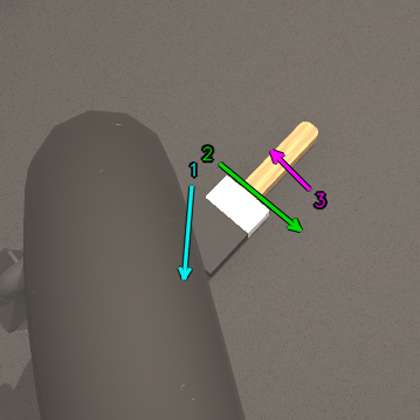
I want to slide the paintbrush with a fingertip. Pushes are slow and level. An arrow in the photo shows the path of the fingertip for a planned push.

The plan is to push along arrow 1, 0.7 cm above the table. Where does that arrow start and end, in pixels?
From (191, 187) to (184, 278)

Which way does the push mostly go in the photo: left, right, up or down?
down

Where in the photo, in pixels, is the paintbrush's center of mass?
(242, 201)

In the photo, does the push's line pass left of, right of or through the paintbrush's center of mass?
Left of it

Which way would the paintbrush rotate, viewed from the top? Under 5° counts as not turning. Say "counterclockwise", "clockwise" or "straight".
counterclockwise
